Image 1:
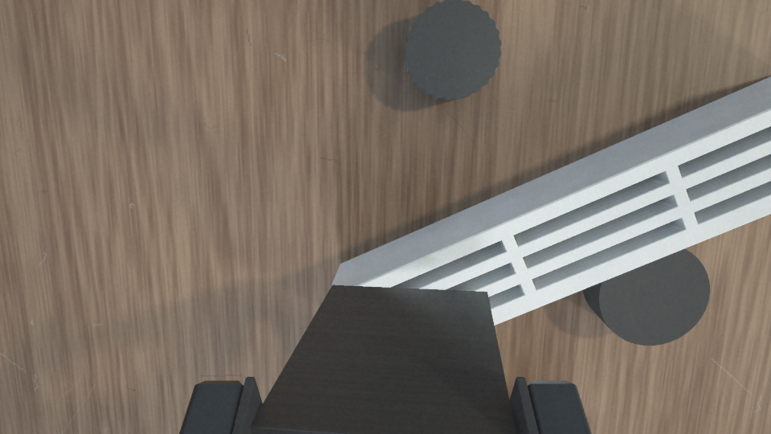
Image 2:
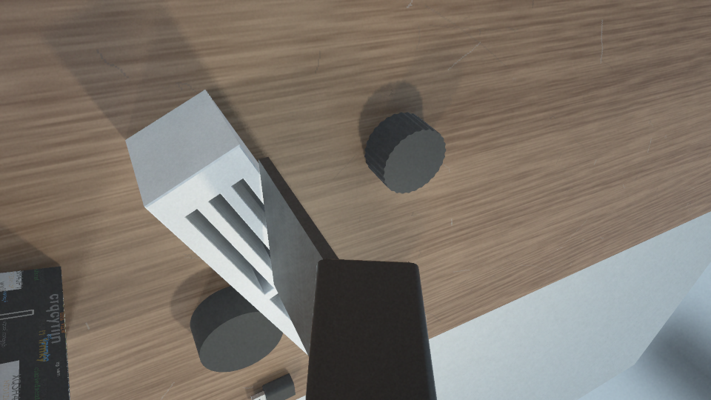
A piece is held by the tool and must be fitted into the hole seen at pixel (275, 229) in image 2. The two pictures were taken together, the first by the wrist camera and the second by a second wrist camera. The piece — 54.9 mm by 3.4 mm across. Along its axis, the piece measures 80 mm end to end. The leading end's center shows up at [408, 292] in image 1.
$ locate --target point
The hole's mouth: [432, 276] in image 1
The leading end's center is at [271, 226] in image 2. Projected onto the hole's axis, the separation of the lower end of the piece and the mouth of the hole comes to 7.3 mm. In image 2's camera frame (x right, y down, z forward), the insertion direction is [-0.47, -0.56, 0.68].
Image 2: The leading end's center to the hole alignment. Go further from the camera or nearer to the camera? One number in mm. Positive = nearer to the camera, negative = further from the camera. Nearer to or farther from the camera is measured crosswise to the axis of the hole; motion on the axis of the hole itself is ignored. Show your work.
Image 2: leading end at [271, 226], hole at [275, 229]
Image 1: leading end at [408, 292], hole at [432, 276]
Let g be the gap along the axis, d the offset away from image 2's camera, and s the offset to the right in image 2
s ≈ -0.7 mm
In image 2 it looks -1.8 mm out along the axis: 0.7 g + 0.71 d = -1.8
In image 1 it looks -9.4 mm across the axis (right is positive): 0.99 d - 0.13 s = -9.4
Solving: g = 7.2 mm, d = -9.6 mm
So: -9.6
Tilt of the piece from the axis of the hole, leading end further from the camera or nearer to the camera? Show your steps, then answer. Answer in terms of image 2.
If it were straight, the piece would be seen about 44° from end-on
It's seen about 39° from end-on
Its back end leans 44 - 39 = 5° nearer to the camera, so its leading end points further from the camera
So: further
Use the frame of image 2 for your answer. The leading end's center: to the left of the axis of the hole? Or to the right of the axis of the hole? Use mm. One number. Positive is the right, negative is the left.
-0.7
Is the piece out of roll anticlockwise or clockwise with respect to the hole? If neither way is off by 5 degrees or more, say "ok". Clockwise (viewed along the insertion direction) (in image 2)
clockwise
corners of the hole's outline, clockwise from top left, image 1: [360, 300], [501, 240], [506, 251], [366, 310]
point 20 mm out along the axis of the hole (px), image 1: [436, 295]
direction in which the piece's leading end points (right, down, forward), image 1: [0.12, -0.24, 0.96]
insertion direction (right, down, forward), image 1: [0.03, -0.21, 0.98]
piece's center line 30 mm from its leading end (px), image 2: [301, 279]
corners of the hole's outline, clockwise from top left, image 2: [231, 186], [243, 178], [309, 263], [300, 269]
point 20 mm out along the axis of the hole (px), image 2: [295, 263]
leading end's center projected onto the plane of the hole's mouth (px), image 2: [264, 214]
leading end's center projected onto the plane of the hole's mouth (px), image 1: [408, 285]
